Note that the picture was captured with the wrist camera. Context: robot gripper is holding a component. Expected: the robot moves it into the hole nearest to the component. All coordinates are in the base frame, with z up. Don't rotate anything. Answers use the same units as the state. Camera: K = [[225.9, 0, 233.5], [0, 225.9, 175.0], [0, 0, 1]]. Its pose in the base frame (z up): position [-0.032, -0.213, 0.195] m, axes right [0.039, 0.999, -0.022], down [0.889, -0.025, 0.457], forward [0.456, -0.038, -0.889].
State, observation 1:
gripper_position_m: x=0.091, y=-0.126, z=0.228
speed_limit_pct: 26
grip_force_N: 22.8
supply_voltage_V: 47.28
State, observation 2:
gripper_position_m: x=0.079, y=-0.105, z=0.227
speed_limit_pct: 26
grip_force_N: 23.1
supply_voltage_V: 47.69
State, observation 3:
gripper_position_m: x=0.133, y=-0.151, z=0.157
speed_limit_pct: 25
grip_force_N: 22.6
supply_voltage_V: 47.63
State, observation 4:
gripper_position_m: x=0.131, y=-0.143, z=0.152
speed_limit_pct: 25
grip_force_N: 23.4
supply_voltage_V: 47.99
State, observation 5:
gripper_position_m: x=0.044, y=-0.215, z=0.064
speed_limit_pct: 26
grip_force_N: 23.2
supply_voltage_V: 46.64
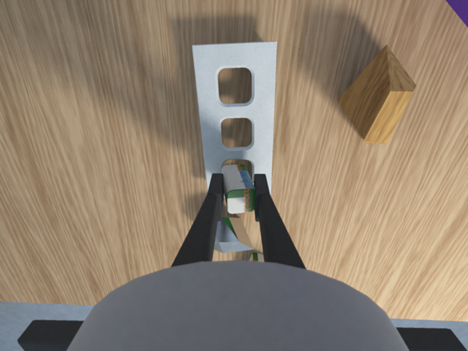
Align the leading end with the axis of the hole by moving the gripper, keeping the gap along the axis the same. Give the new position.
x=0.044, y=-0.212, z=0.064
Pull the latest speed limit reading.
26%
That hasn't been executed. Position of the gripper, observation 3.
x=0.133, y=-0.151, z=0.157
